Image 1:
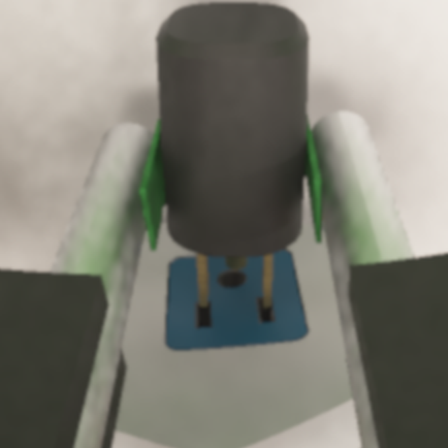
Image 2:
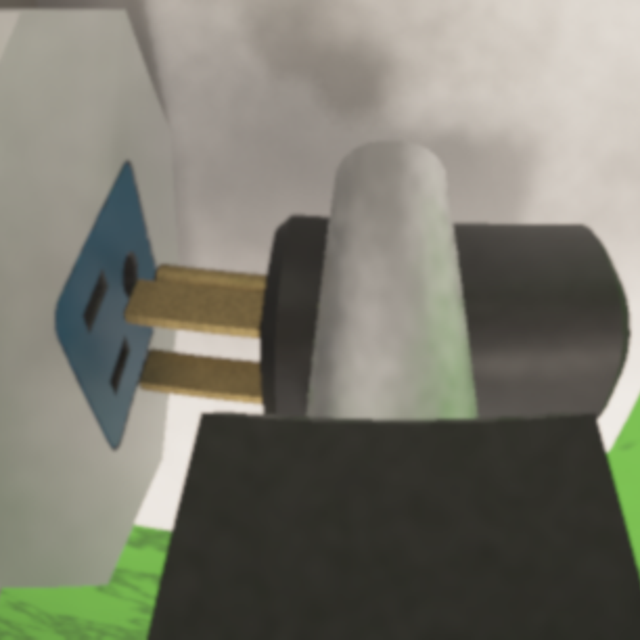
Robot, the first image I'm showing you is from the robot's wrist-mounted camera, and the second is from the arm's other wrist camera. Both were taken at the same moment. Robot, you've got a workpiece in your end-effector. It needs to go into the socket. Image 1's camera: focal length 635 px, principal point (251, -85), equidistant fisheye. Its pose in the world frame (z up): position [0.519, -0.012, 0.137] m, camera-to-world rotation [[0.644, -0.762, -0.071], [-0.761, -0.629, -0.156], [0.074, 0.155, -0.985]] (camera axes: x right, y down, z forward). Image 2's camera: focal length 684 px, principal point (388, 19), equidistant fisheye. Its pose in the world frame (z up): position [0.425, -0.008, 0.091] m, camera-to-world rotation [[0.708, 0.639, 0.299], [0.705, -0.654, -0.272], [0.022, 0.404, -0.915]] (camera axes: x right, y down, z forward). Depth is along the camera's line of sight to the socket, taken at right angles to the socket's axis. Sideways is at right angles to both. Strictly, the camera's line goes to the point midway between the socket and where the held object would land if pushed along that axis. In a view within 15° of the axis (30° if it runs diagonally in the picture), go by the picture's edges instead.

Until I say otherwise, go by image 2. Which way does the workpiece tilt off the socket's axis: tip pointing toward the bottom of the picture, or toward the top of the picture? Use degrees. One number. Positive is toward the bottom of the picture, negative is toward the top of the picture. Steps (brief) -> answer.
Tip at (146, 308)
50 mm back along its center line: (529, 330)
If it were straight, that would be at (533, 313)
The difference has a component of 16.7 px toward the bottom of the picture
At about 7.45 px/mm, that's 16.7 / 7.45 = 2.2 mm
Its rear end leans asin(2.2 / 50) = 3° that way, so its tip points toward the top of the picture
So: -3
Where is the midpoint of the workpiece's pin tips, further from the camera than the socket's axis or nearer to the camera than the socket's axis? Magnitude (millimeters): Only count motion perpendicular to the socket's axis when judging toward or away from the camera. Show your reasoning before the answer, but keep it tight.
Image 2: tip at (146, 308), socket at (119, 305)
Image 1: tip at (235, 282), socket at (233, 296)
Let g be the gap along the axis, d the offset away from image 2's camera, and s the offset downward in image 2
s ≈ 0.0 mm
In image 2 it looks 3.6 mm out along the axis: 0.94 g + 0.35 d = 3.6
In image 1 it looks 0.9 mm across the axis (right is positive): 0.77 d + 0.64 s = 0.9
Solving: g = 3.4 mm, d = 1.2 mm
So: further, 1.2 mm
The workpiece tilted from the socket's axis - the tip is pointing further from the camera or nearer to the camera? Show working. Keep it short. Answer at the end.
Tip at (146, 308)
50 mm back along its center line: (529, 330)
If it were straight, that would be at (533, 313)
The difference has a component of 4.2 px further from the camera
At about 1.73 px/mm, that's 4.2 / 1.73 = 2.4 mm
Its rear end leans asin(2.4 / 50) = 3° that way, so its tip points nearer to the camera
So: nearer
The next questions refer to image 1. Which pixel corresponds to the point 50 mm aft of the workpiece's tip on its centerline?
(233, 69)
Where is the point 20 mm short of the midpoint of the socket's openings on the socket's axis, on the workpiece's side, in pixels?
(225, 224)
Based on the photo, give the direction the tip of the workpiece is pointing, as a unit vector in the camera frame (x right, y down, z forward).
[0.00, 0.99, 0.16]
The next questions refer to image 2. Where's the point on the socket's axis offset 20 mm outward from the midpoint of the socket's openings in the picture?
(269, 317)
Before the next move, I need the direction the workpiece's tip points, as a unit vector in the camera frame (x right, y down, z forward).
[-1.00, -0.07, -0.05]
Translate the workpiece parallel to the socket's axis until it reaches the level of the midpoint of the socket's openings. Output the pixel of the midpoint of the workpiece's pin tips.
(122, 306)
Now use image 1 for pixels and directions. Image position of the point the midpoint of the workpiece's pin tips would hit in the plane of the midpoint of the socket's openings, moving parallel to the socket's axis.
(237, 293)
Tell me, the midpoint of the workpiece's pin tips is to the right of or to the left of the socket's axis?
right
